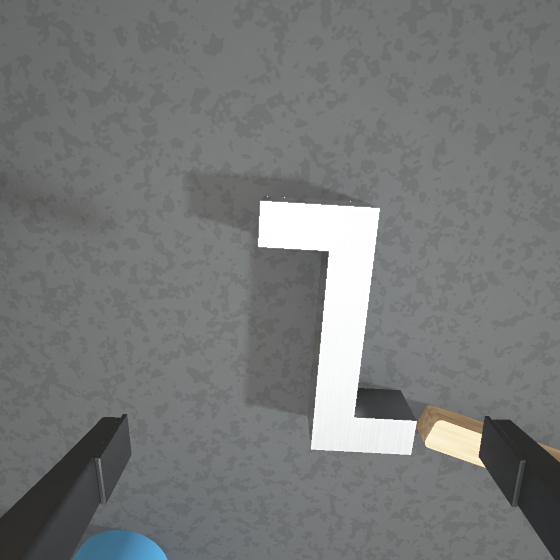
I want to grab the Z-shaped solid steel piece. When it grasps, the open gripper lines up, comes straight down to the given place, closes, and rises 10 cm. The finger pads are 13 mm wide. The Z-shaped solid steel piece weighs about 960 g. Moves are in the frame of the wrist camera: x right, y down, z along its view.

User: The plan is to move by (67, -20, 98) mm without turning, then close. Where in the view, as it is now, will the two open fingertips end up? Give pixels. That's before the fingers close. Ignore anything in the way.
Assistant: (327, 325) and (518, 325)

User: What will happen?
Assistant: A finger hits the Z-shaped solid steel piece on the way in.

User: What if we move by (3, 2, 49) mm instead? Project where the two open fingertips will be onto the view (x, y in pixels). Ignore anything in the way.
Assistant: (182, 393) and (429, 394)

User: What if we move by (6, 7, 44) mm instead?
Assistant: (185, 409) and (440, 410)

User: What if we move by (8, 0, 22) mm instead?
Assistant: (177, 409) and (472, 411)

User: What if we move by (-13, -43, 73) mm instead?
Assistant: (160, 281) and (376, 282)

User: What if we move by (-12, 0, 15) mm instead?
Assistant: (110, 416) and (421, 418)

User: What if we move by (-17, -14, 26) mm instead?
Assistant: (108, 365) and (395, 367)
